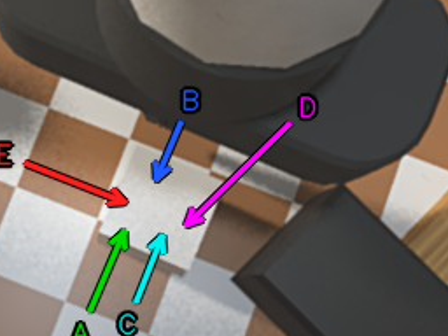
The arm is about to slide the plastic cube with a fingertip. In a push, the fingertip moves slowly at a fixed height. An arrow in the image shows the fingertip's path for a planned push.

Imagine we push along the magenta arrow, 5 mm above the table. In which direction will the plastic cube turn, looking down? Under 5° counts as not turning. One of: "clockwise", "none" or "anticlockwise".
clockwise
